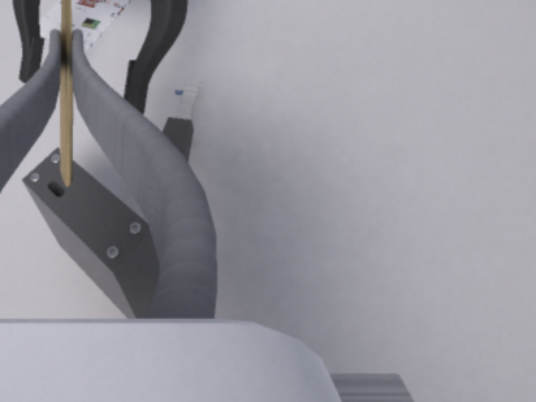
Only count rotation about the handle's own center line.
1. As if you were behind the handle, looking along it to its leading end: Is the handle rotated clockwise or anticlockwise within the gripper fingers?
Anticlockwise
